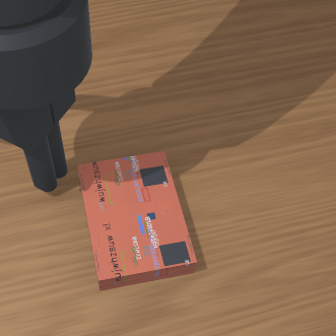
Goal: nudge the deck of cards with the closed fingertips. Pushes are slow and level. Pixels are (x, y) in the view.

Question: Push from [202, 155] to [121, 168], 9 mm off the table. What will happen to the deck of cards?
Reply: It slides, and turns counterclockwise by about 35° (seen from above).

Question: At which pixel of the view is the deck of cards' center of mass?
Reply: [133, 217]

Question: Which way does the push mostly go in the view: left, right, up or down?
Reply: left
